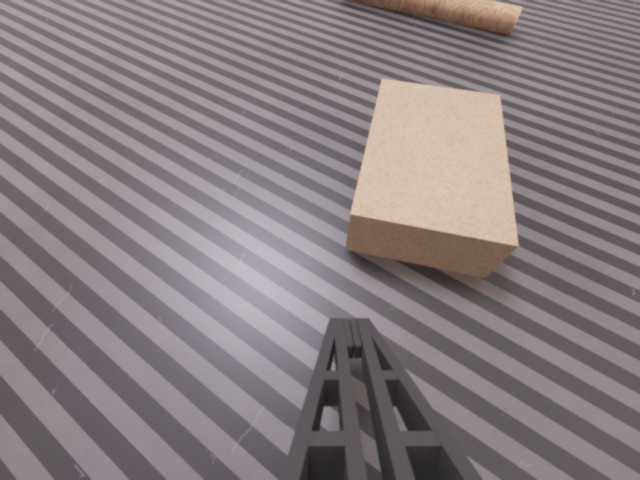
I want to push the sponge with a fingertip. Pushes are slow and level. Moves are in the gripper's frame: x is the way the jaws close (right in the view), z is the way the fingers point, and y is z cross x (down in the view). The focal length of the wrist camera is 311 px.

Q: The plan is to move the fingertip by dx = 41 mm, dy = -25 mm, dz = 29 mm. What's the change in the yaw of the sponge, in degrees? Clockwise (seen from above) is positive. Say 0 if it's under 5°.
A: -9
